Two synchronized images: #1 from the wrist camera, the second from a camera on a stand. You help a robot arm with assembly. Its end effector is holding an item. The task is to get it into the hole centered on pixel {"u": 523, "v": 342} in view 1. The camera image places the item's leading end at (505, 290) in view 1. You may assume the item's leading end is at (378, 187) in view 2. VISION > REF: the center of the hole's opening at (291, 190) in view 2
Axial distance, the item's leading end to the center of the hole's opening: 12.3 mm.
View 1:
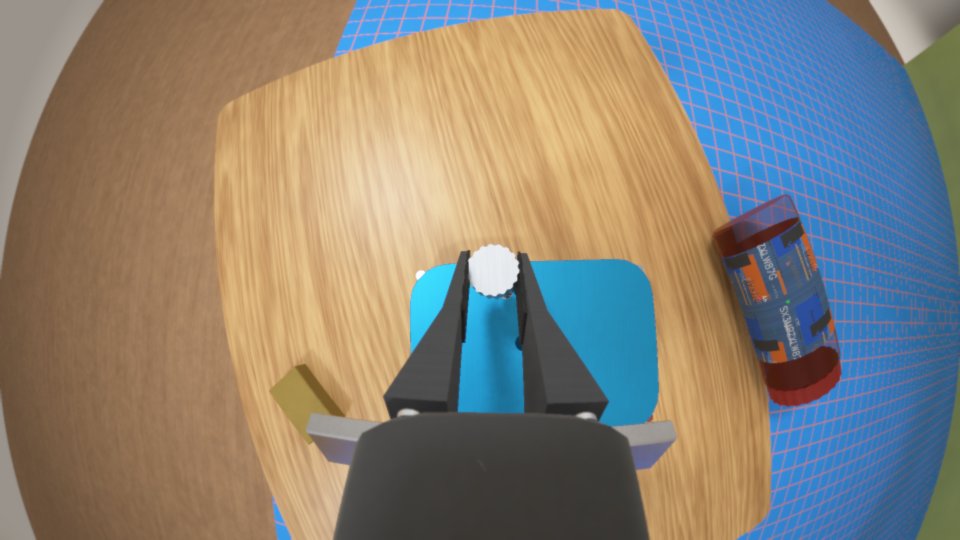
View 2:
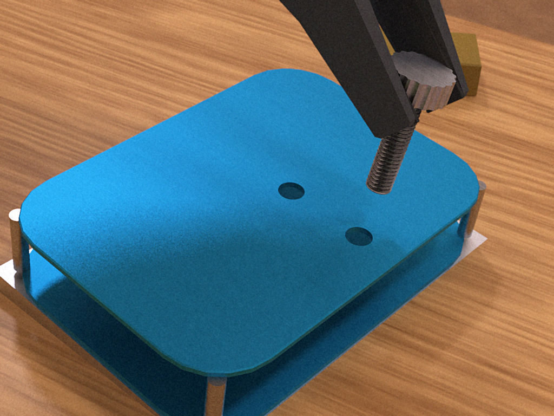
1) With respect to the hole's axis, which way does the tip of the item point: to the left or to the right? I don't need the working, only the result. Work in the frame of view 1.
right
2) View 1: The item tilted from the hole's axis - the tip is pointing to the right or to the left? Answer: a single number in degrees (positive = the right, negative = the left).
+10
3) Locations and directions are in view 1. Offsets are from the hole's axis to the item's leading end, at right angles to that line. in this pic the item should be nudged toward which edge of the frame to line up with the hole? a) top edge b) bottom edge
b
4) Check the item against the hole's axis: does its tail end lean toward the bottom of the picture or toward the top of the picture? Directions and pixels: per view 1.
up
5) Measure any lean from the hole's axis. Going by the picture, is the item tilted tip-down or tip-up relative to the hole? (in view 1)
tip-down
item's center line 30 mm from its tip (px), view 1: (496, 275)
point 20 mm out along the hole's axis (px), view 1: (528, 342)
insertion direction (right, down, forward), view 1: [0.00, 0.22, 0.98]
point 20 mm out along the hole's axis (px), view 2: (299, 138)
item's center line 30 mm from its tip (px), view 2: (411, 99)
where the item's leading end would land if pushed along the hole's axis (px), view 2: (371, 218)
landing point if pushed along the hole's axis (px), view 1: (503, 294)
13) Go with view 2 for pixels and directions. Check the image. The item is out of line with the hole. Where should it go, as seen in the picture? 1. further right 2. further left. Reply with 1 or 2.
2
